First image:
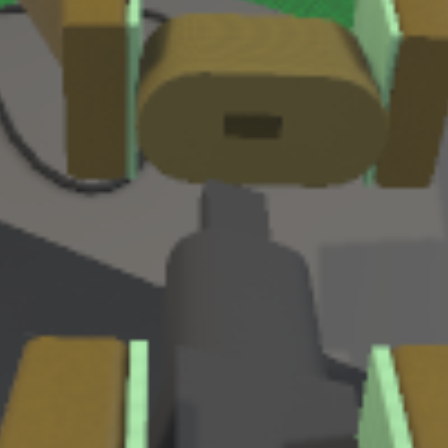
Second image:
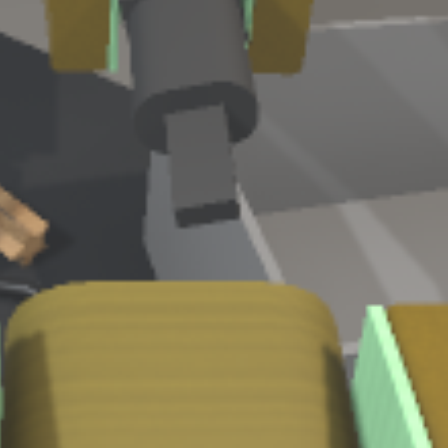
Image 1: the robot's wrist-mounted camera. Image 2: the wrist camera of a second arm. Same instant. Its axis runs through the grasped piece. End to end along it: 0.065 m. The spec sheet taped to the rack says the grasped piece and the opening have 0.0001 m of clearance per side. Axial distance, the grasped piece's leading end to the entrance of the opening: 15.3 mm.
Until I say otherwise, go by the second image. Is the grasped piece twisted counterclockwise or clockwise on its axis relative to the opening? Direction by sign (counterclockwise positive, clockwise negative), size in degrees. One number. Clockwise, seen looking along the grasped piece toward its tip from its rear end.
-14
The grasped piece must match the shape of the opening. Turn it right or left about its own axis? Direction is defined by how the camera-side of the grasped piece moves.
right
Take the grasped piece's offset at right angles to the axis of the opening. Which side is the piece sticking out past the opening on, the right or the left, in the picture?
right
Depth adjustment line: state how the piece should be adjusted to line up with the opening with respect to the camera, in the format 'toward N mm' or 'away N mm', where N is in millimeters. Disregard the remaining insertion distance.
toward 0.8 mm
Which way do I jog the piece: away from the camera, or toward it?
toward
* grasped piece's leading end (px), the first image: x=231, y=196
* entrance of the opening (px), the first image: x=252, y=126
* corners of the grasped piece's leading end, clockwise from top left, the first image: x=206, y=177, x=265, y=192, x=256, y=214, x=198, y=200
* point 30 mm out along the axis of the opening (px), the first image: x=272, y=274
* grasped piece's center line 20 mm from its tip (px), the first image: x=240, y=310
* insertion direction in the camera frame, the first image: [-0.01, -0.62, 0.79]
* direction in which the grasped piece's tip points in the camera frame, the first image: [0.00, -0.62, 0.79]
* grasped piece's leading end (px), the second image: x=207, y=214
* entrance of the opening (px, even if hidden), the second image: x=187, y=332
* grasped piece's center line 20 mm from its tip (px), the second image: x=193, y=89
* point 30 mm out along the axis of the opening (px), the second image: x=167, y=115
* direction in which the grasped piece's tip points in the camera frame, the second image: [-0.01, 0.74, -0.68]
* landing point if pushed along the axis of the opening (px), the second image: x=221, y=335
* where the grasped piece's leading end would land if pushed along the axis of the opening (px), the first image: x=225, y=128
